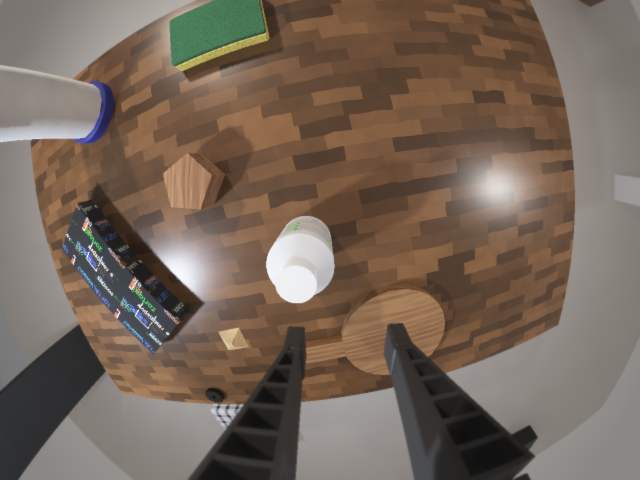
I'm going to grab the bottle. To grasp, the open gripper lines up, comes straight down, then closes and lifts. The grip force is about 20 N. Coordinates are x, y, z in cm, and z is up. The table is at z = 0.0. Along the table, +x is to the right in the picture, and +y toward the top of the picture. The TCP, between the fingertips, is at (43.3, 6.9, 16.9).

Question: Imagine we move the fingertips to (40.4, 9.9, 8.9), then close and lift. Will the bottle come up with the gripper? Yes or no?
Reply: No
